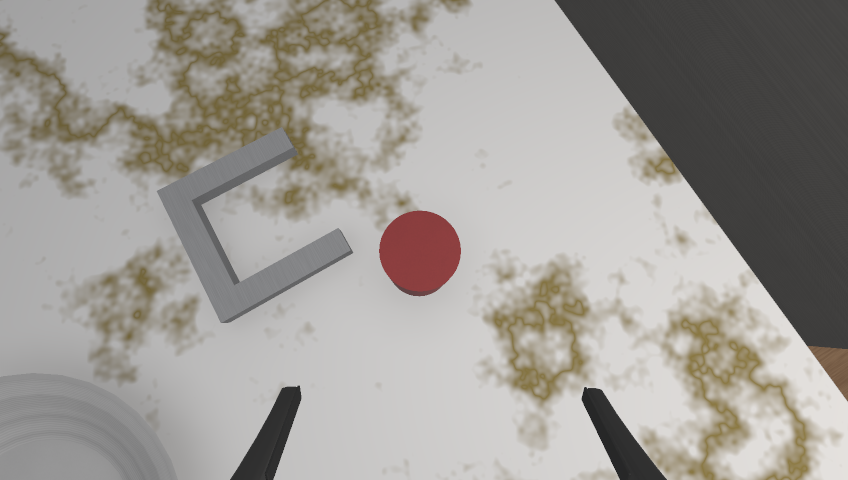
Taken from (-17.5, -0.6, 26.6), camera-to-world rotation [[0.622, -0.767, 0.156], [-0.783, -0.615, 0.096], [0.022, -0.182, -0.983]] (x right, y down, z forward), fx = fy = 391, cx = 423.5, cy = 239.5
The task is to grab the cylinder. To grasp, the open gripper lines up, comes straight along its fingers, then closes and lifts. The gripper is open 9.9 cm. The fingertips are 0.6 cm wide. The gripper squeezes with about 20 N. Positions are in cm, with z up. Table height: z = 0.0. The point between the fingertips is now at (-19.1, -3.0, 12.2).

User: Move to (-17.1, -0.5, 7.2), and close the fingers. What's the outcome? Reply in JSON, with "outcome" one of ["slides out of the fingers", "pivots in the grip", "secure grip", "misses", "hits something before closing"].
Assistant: {"outcome": "misses"}
